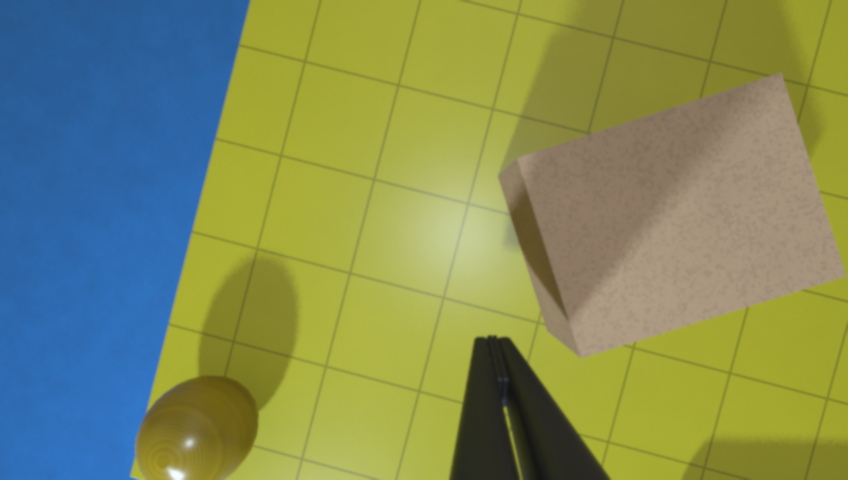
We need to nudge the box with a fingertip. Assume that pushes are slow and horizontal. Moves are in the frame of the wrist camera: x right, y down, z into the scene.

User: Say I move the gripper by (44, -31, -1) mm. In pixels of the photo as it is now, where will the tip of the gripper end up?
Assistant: (608, 264)

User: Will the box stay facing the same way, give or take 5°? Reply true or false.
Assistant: true
